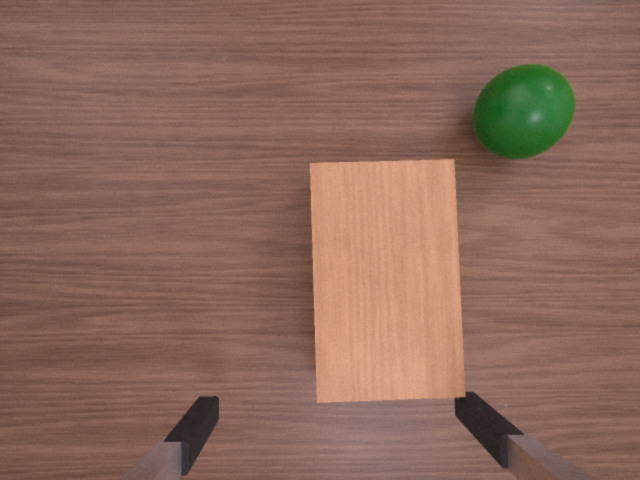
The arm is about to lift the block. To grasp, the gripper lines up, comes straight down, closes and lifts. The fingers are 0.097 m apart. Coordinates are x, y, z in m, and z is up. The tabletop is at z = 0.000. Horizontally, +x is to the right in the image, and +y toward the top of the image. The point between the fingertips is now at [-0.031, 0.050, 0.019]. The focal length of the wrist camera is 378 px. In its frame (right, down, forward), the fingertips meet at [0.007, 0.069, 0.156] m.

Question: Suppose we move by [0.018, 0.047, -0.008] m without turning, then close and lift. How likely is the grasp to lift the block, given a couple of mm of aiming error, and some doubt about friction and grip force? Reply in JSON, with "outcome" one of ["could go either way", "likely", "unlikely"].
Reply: {"outcome": "likely"}

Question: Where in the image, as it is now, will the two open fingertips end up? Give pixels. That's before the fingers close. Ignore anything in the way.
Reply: [267, 291] and [486, 289]

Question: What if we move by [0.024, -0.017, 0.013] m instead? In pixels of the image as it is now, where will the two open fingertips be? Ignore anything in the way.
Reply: [275, 469] and [531, 463]

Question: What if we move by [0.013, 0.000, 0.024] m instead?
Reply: [240, 435] and [516, 429]

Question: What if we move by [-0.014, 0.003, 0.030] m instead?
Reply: [155, 434] and [446, 428]

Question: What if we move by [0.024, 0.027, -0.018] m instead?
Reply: [281, 332] and [489, 329]
